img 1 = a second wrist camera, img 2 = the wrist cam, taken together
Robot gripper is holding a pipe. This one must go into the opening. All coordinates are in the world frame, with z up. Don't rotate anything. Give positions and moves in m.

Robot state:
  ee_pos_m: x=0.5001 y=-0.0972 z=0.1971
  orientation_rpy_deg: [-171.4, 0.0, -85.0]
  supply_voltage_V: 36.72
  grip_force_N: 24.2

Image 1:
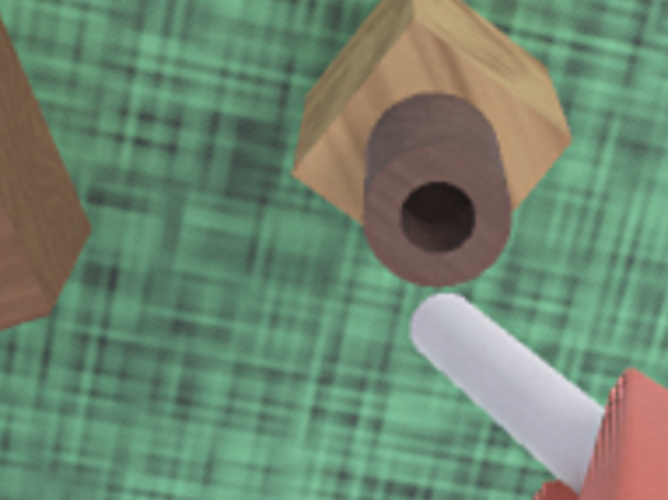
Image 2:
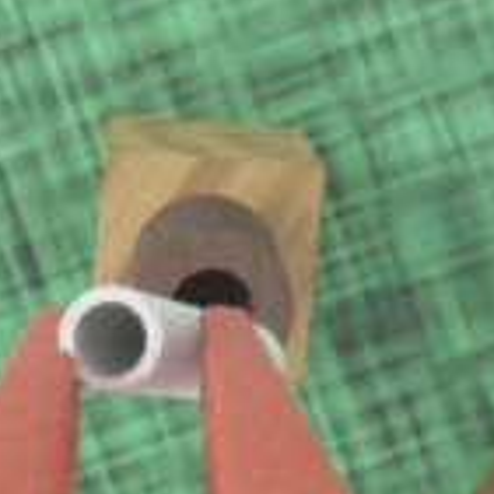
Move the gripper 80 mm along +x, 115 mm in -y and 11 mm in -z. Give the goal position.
x=0.5801 y=-0.2122 z=0.1861
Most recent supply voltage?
36.72 V
